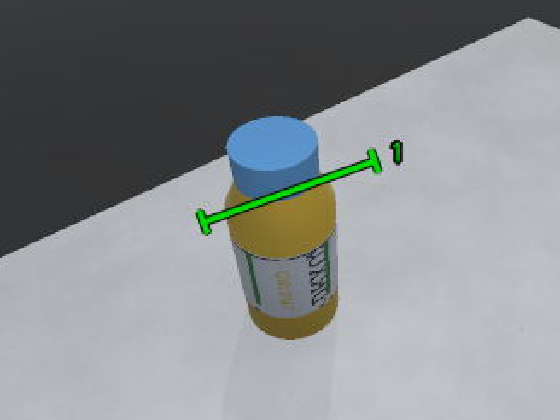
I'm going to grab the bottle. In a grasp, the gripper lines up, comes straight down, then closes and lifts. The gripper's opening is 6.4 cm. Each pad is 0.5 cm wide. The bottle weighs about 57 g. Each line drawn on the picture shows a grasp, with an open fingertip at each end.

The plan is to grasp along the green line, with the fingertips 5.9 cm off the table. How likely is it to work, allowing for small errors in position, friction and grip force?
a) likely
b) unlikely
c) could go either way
a
